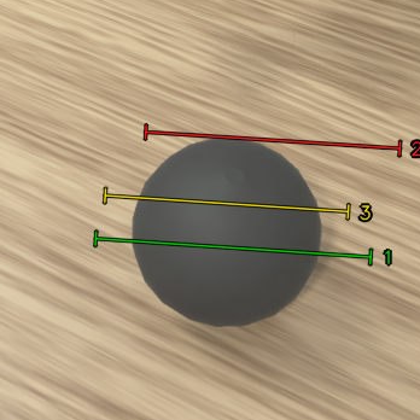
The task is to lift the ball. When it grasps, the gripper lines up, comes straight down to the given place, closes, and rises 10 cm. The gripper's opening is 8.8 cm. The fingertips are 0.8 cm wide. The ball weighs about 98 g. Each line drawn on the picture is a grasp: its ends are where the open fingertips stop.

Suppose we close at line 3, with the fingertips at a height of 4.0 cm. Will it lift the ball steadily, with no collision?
Yes.
